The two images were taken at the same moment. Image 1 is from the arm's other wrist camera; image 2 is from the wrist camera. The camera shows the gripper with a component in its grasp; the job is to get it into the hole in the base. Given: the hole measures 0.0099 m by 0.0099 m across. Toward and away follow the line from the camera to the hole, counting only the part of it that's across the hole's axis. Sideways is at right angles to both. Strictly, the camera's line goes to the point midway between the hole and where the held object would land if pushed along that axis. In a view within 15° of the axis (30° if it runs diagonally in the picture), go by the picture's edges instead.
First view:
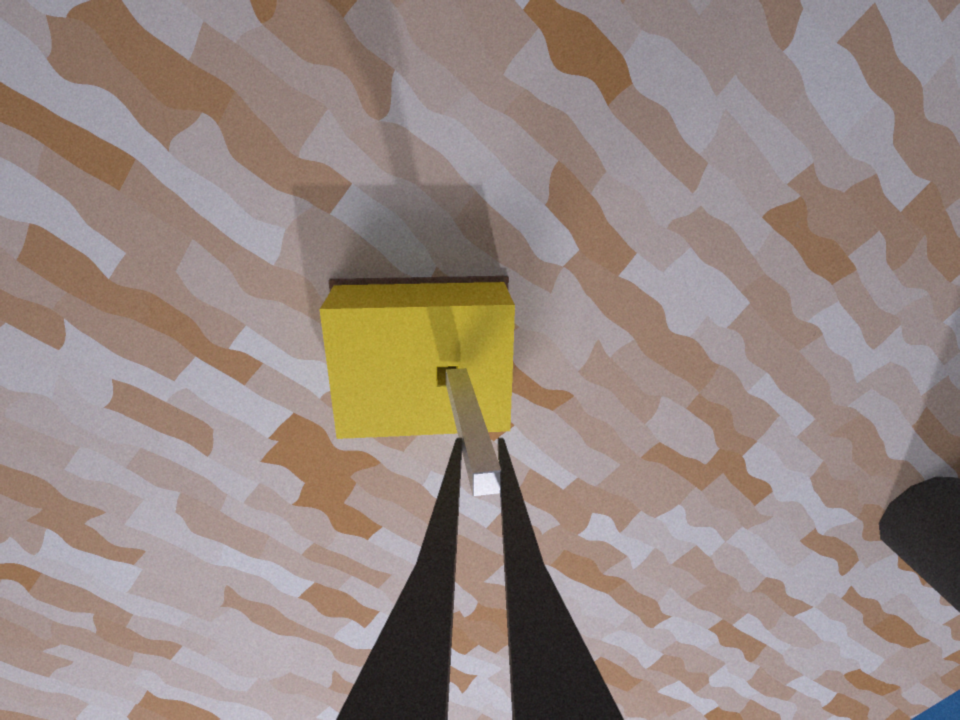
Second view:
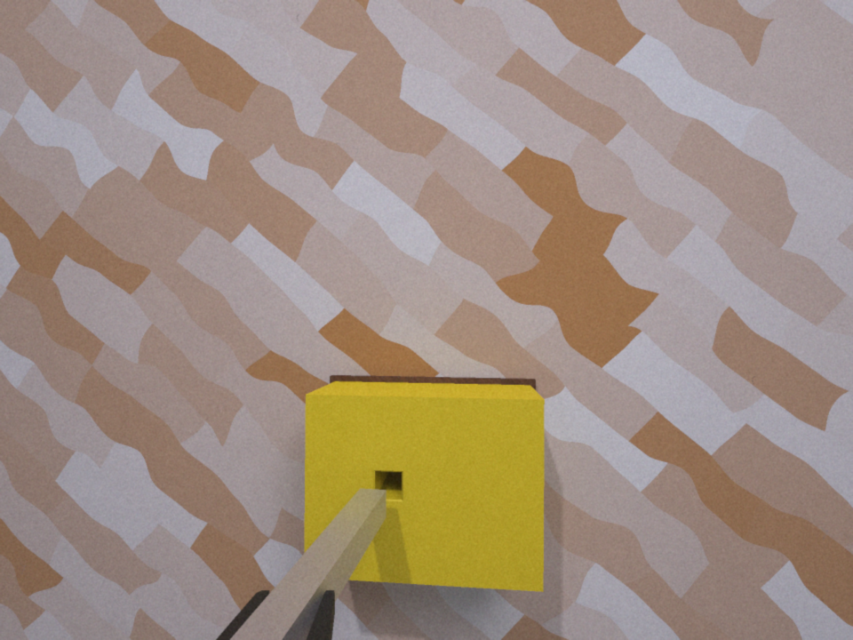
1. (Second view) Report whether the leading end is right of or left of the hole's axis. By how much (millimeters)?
2.0 mm left
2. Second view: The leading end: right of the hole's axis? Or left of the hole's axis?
left
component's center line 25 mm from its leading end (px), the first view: (464, 404)
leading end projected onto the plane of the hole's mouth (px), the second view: (377, 493)
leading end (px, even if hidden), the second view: (373, 502)
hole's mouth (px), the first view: (447, 376)
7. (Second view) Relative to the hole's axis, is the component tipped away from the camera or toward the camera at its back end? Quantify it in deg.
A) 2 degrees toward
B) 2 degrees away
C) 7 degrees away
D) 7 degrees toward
B
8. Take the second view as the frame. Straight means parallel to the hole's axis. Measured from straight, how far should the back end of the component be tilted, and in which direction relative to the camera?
2°, toward the camera
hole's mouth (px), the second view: (388, 485)
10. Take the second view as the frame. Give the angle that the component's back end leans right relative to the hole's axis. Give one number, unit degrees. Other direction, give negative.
-4
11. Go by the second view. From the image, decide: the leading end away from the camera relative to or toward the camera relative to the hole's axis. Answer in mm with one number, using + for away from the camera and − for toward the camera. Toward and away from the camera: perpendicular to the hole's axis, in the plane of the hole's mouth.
+4.3
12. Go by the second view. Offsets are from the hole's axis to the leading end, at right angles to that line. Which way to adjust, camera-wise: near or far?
Near.
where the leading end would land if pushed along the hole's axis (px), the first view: (455, 370)
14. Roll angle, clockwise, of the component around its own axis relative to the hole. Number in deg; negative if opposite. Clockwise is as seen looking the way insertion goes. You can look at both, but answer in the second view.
0
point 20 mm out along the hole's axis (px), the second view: (377, 508)
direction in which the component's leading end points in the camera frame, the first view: [-0.17, -0.41, 0.90]
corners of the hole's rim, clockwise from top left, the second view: (374, 471), (402, 472), (401, 500), (374, 499)
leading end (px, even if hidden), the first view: (456, 377)
